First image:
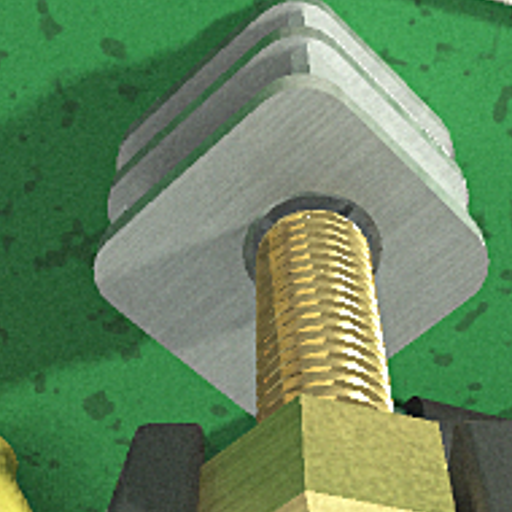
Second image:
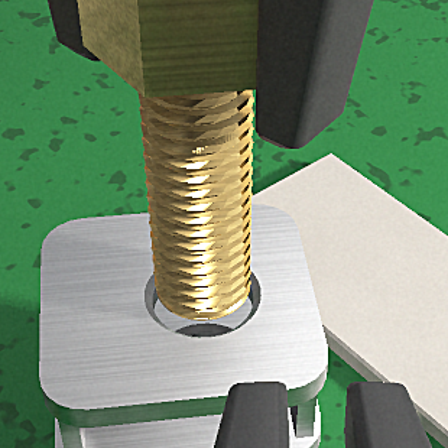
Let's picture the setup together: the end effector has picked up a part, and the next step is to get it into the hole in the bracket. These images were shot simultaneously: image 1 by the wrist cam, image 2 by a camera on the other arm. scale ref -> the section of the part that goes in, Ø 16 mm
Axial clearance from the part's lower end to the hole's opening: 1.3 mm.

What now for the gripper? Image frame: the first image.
It's lined up and straight, so slide it straight in.
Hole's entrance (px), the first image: [312, 252]
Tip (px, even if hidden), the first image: [313, 256]
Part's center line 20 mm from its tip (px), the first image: [319, 343]
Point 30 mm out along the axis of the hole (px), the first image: [323, 387]
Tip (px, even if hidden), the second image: [203, 287]
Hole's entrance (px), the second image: [202, 293]
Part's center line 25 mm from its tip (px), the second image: [198, 169]
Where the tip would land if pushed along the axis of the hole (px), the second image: [203, 293]
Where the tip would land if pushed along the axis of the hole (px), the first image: [312, 251]
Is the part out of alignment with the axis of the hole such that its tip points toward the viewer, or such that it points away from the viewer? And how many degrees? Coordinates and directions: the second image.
0 degrees
